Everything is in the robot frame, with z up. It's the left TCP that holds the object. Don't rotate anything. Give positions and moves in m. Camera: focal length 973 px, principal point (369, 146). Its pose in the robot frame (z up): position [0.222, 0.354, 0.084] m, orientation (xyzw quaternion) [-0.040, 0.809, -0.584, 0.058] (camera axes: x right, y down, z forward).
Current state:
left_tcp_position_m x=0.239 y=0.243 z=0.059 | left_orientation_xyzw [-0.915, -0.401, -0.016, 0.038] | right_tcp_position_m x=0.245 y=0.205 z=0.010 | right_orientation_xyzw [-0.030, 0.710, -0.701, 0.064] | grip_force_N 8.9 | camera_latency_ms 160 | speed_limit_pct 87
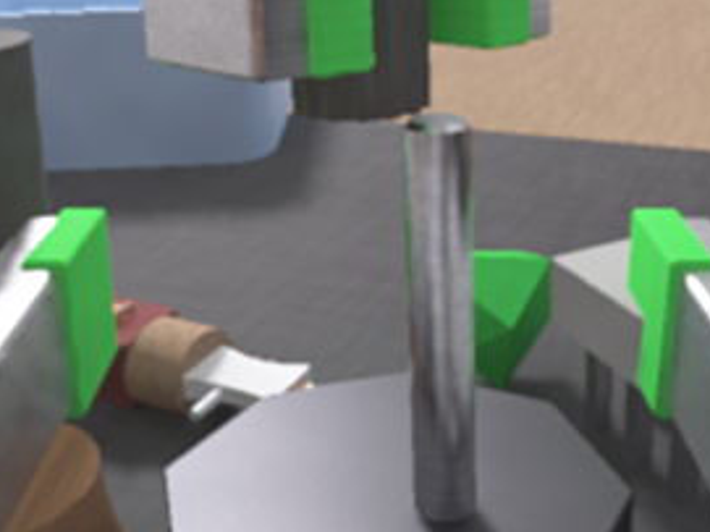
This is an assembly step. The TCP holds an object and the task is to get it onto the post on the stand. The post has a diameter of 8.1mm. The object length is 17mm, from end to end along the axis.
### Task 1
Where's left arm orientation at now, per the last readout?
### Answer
[-0.915, -0.401, -0.016, 0.038]

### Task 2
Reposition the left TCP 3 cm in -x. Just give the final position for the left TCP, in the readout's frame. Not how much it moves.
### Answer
x=0.209 y=0.243 z=0.059
